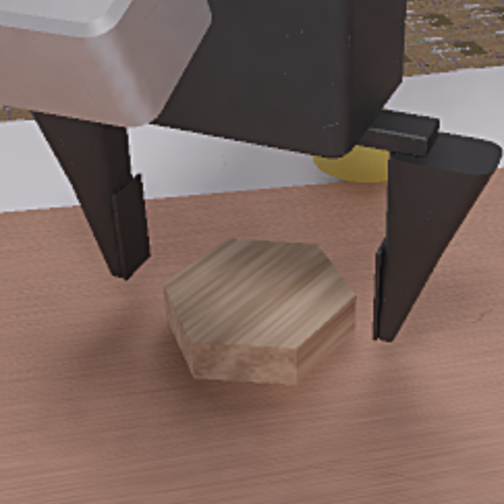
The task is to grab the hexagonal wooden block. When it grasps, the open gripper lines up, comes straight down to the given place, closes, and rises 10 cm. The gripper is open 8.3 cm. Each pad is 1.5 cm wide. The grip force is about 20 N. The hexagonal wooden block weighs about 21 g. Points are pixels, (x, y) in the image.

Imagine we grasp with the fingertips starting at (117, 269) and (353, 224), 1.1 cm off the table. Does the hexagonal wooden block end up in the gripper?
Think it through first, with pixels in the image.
Way in: clear.
The fingers overlap it by 0.4 cm from their tips.
They meet a corner or a slope.
That's too steep for friction to hold.
Answer: No.
